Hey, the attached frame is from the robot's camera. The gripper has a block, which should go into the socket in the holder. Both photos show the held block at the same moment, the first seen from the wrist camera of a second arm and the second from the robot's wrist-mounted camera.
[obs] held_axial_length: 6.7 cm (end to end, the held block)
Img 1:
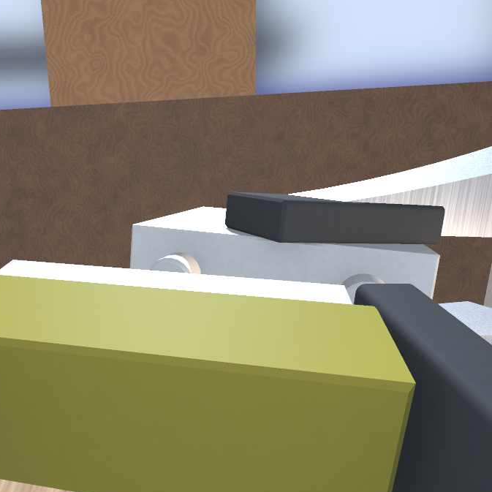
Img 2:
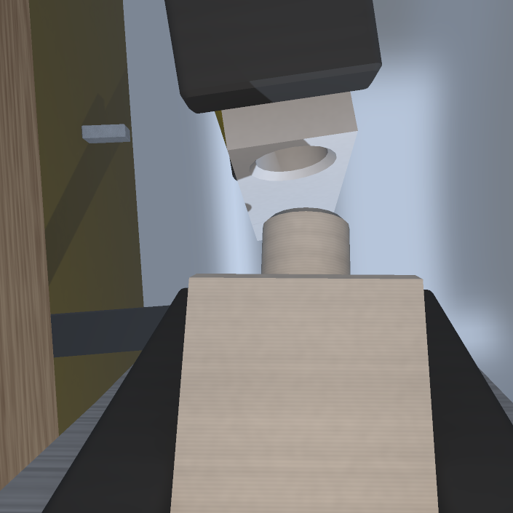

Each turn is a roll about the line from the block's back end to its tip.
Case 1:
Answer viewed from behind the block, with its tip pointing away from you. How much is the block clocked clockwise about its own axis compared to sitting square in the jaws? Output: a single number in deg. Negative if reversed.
0
